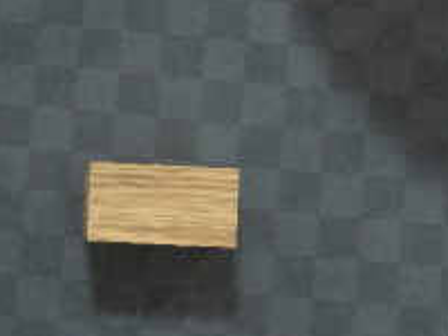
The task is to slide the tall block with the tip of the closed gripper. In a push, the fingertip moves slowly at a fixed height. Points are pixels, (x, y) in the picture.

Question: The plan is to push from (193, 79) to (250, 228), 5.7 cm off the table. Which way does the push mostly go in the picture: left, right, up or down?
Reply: down

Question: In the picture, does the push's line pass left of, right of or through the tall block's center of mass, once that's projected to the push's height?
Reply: Right of it

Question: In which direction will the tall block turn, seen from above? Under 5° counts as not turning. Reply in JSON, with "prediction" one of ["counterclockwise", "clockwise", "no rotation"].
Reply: {"prediction": "clockwise"}
